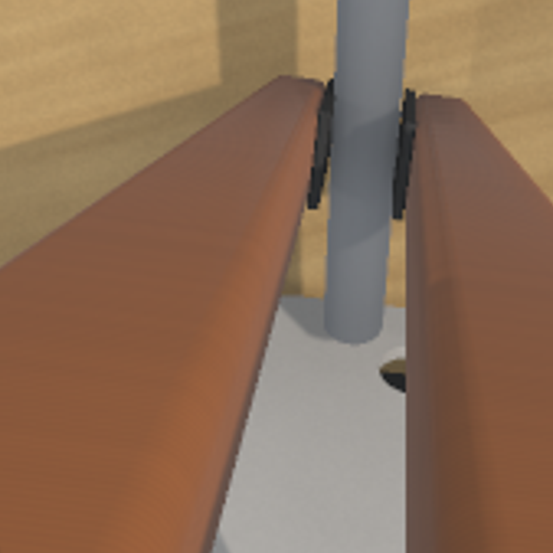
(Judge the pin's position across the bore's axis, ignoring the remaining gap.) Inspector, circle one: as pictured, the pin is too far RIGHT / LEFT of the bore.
Left

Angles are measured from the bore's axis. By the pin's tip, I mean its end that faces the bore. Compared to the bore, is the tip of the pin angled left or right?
Right.

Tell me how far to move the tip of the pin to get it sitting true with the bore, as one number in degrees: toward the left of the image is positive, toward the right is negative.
2°

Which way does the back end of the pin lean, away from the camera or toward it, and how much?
Toward the camera, 3 degrees.

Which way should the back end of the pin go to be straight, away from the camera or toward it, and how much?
Away from the camera, 3 degrees.

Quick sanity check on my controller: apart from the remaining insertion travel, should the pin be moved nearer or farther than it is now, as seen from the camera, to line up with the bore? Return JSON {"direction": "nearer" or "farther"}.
{"direction": "nearer"}

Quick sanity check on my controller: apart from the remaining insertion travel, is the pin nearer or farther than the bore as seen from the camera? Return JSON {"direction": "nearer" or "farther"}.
{"direction": "farther"}
